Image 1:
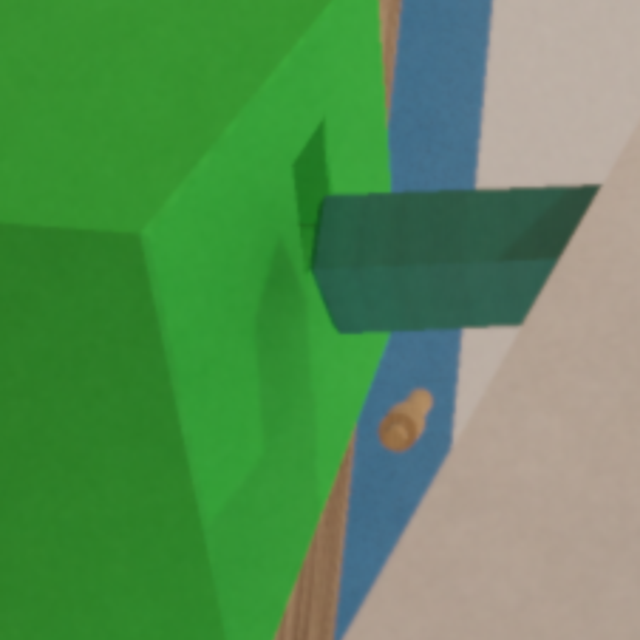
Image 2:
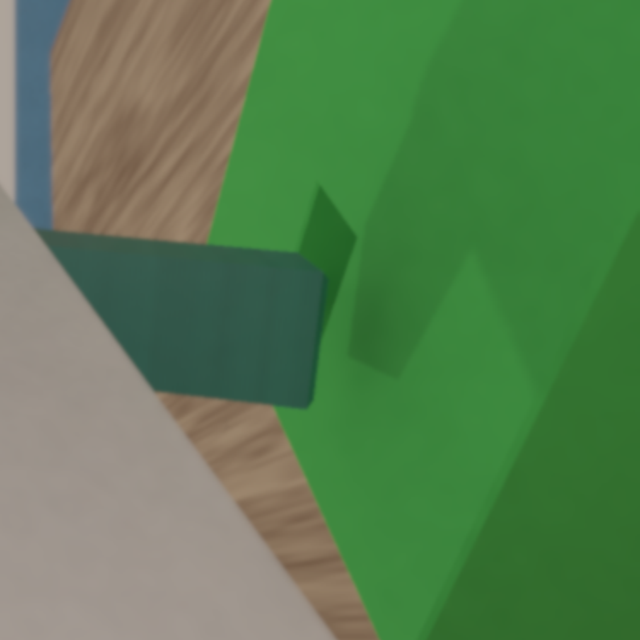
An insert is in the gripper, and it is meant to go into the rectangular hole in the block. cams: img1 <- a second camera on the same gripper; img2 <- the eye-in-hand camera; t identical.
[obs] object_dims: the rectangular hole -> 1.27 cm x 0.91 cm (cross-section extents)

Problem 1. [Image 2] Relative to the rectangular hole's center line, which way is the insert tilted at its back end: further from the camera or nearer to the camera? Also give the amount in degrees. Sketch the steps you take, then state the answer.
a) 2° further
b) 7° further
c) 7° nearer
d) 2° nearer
If it were straight, the insert would be seen about 67° from end-on
It's seen about 74° from end-on
Its back end leans 74 - 67 = 7° further from the camera, so its tip points nearer to the camera
Final answer: b
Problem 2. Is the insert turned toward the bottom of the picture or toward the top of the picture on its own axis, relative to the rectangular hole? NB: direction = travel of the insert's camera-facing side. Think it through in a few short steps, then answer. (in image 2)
Across its tip, its midline runs from [303, 387] to [317, 270]
Matched to the rectangular hole, that would run from [297, 376] to [323, 279]
So it's rolled about 21° toward the top of the picture
Final answer: up
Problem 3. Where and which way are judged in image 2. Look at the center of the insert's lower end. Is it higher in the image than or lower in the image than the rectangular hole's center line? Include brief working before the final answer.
Tip at [310, 329], rectangular hole at [315, 269]
Gap along the axis ≈ 4.0 mm
Pushed straight in, it lands at [359, 332]
Its miss has a component of 59.7 px toward the bottom of the picture
Scale that way ≈ 11.73 px/mm
Offset = 59.7 / 11.73 = 5.1 mm
Final answer: lower
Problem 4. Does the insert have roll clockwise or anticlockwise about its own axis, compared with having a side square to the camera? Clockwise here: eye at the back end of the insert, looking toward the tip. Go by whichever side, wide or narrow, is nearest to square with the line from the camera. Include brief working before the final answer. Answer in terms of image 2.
Across its tip, its midline runs from [303, 387] to [317, 270]
Square to the camera, that would run from [307, 390] to [312, 268]
So it's rolled about 14° clockwise
Final answer: clockwise
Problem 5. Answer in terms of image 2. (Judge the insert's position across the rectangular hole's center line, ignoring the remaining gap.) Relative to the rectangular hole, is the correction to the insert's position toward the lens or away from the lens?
Away from the lens
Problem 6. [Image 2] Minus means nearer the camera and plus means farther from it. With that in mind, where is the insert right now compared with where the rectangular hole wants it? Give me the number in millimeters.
-8.4 mm
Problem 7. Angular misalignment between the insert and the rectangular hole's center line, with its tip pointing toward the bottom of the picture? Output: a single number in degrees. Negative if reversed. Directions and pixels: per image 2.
1
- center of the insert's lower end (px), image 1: [325, 266]
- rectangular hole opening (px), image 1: [315, 197]
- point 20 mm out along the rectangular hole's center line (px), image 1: [520, 213]
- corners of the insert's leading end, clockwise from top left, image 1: [318, 205], [339, 265], [332, 325], [309, 267]
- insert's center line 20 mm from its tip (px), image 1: [551, 256]
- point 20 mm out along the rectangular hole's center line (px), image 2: [91, 253]
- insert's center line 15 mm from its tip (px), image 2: [119, 309]
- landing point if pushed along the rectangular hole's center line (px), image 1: [281, 263]
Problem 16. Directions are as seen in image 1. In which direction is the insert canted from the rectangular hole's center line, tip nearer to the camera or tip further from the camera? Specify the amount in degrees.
nearer, 4°
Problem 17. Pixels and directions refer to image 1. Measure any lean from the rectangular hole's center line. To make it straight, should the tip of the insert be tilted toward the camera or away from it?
The tip should be tilted 4° away from the camera.
